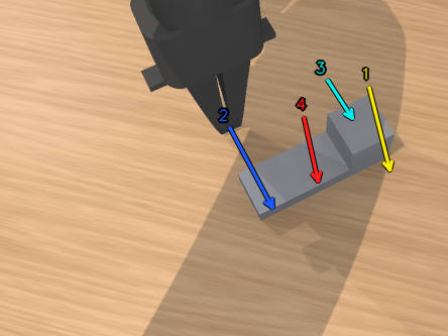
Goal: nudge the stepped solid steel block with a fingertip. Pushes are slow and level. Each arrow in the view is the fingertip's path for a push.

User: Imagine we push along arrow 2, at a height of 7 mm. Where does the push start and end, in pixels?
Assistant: From [229, 127] to [272, 207]

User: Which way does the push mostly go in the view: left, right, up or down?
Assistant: down

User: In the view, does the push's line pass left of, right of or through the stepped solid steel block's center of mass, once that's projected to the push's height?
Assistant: Left of it

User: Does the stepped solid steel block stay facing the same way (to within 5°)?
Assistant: No
